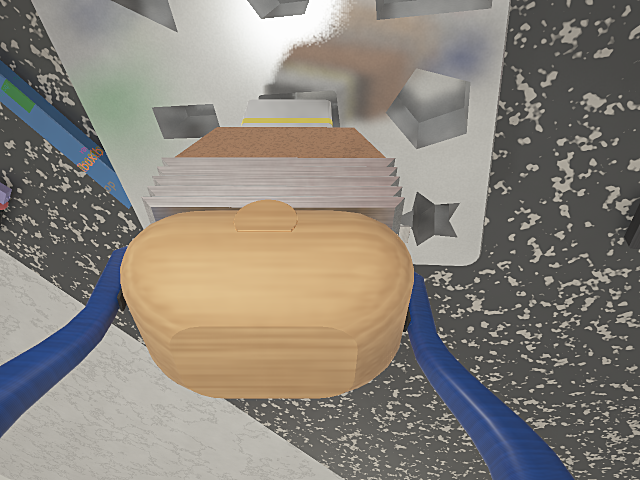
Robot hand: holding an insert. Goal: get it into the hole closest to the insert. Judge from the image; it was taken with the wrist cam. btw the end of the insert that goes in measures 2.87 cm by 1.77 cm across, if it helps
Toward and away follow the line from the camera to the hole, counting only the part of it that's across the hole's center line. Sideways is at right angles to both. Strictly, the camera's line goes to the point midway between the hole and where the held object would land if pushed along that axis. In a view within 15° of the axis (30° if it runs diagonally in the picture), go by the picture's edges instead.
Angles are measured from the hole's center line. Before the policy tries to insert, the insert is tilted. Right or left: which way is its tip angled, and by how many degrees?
Left, 12 degrees
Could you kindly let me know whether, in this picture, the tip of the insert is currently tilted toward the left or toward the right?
The tip is tilted toward the left.
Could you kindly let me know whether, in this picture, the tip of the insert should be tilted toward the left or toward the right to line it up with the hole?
The tip should be tilted toward the right.
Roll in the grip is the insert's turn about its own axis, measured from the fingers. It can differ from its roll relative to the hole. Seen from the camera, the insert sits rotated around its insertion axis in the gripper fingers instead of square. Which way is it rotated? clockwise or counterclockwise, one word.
counterclockwise
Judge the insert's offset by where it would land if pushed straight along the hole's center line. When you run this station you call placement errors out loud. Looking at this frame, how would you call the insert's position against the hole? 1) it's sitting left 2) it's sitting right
1
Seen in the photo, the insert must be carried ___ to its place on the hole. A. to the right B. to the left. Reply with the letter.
A
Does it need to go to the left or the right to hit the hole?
right
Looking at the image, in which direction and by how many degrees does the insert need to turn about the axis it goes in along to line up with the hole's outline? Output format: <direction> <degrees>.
counterclockwise 9
